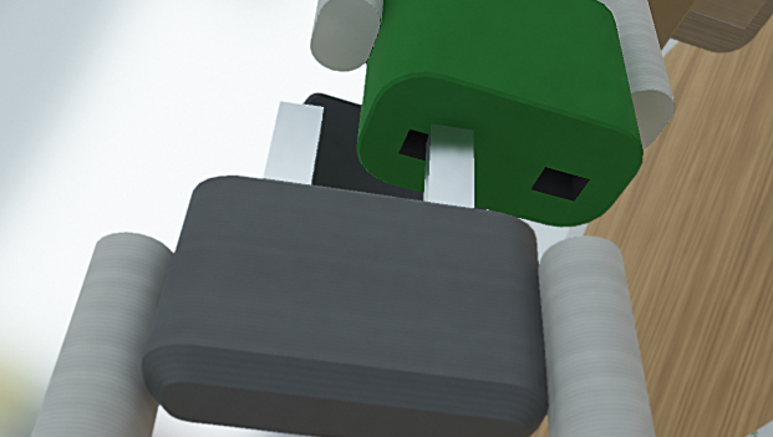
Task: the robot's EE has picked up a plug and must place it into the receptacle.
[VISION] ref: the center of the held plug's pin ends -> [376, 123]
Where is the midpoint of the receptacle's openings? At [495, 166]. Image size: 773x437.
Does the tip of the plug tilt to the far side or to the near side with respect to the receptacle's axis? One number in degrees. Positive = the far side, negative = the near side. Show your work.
Tip at [376, 123]
30 mm back along its center line: [358, 289]
If it were straight, that would be at [360, 287]
The difference has a component of 2.1 px to the far side
At about 4.94 px/mm, that's 2.1 / 4.94 = 0.4 mm
Its rear end leans asin(0.4 / 30) = 1° that way, so its tip points to the near side
So: -1
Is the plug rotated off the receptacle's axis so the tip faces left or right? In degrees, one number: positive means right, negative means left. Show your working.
Tip at [376, 123]
30 mm back along its center line: [358, 289]
If it were straight, that would be at [360, 287]
The difference has a component of 2.2 px left
At about 8.13 px/mm, that's 2.2 / 8.13 = 0.3 mm
Its rear end leans asin(0.3 / 30) = 1° that way, so its tip points right
So: 1
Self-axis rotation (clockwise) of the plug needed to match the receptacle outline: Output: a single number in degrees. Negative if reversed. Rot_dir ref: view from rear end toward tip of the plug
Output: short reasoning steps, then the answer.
Across its tip, its midline runs from [279, 108] to [470, 137]
Matched to the receptacle, that would run from [281, 96] to [466, 148]
So it's rolled about 10° counterclockwise
So: 10
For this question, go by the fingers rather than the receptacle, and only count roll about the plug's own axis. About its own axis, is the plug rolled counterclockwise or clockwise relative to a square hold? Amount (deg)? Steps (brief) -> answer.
Across its tip, its midline runs from [279, 108] to [470, 137]
Square in the fingers, that would run from [280, 120] to [472, 125]
So it's rolled about 10° clockwise
So: Clockwise, 10 deg
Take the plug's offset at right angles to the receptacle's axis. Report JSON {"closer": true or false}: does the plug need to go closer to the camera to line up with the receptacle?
{"closer": false}
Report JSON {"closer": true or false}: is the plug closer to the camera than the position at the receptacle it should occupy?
{"closer": true}
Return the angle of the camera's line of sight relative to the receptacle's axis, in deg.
45 deg
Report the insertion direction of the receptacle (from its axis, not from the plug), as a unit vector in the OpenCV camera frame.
[0.03, -0.74, 0.67]
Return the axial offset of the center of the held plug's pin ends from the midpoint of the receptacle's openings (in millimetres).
0.3 mm
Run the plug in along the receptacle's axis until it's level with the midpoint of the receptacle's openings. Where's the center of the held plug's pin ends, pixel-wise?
[376, 121]
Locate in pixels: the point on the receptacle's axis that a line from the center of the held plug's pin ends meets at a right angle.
[495, 167]
